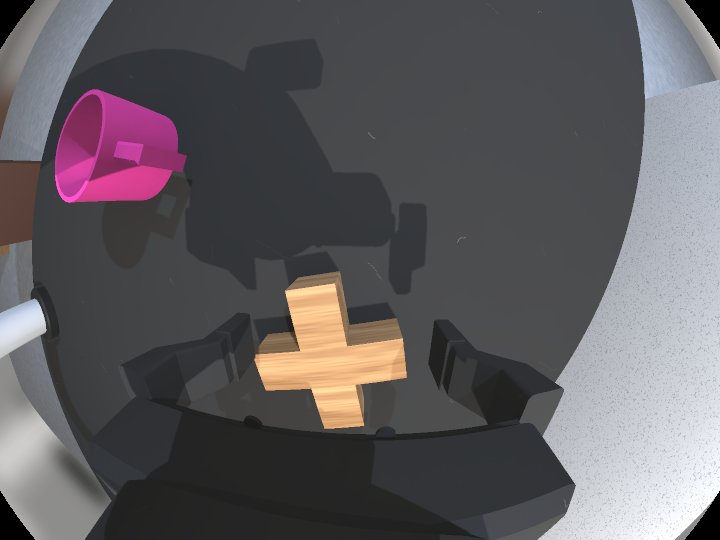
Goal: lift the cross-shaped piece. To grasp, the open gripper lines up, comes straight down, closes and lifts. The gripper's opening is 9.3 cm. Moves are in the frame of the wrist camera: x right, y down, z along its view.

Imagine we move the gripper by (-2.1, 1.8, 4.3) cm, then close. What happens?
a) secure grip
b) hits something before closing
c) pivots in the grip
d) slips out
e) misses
b

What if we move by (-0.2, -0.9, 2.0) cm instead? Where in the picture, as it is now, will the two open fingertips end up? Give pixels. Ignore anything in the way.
(261, 313) and (418, 318)

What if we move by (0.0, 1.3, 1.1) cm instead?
(261, 352) and (424, 359)

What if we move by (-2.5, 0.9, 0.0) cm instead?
(214, 348) and (381, 361)
